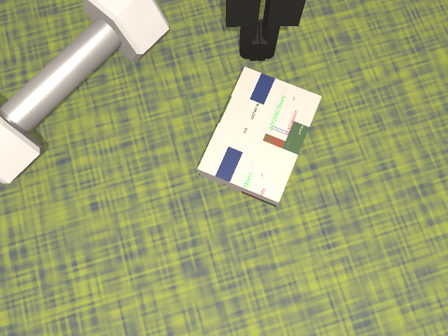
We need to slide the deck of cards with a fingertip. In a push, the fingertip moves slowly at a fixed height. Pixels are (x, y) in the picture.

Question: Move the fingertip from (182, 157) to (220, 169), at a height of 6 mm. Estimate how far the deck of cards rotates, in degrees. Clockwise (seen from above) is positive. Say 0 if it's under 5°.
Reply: -23
